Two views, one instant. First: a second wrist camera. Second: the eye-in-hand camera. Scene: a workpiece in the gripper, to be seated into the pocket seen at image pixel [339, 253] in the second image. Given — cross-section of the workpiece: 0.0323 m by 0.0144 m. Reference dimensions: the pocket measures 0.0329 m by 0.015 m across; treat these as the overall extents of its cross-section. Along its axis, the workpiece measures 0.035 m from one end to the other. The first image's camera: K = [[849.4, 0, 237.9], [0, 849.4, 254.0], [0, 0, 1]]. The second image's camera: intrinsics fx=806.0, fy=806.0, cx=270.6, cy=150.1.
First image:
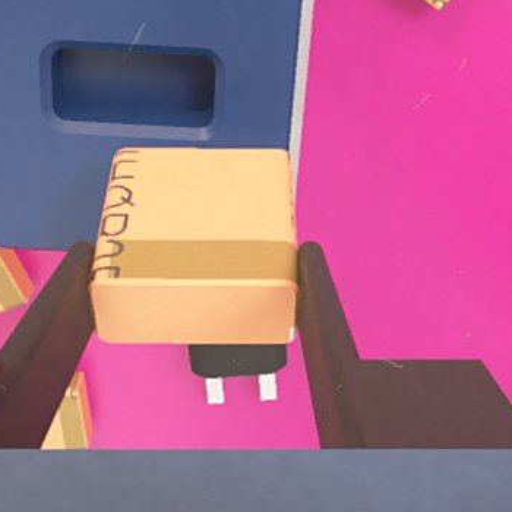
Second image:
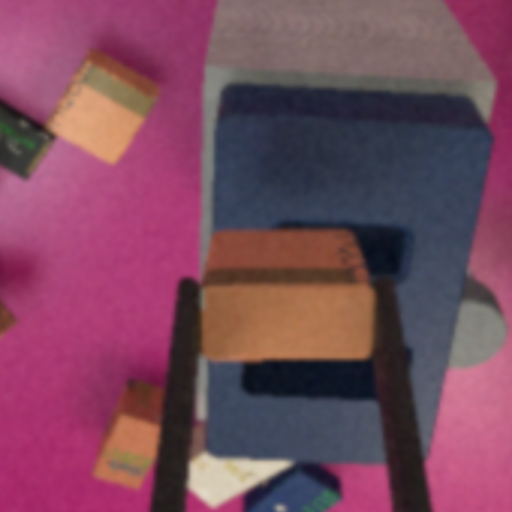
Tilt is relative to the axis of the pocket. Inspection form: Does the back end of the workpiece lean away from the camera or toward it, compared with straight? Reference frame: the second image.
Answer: The back end leans 15.9° toward the camera.

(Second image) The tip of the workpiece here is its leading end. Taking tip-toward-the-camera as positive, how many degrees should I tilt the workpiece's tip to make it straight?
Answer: 15.9 degrees

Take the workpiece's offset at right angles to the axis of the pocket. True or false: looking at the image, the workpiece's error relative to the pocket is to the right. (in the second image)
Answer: False

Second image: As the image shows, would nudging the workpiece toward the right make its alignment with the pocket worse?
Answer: No

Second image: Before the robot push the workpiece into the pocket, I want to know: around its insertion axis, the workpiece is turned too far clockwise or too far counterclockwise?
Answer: Too far counterclockwise

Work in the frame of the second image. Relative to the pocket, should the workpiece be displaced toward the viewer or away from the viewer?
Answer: Away from the viewer

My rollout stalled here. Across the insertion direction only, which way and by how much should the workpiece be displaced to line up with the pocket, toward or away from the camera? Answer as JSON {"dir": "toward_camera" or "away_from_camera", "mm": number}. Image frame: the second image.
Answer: {"dir": "away_from_camera", "mm": 12.5}

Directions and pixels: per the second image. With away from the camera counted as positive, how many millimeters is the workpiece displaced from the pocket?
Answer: -12.5 mm

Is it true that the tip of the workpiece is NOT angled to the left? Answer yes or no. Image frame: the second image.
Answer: no

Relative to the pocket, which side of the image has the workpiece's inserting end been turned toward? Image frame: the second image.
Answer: Left

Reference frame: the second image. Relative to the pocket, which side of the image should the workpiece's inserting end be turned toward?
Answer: Right
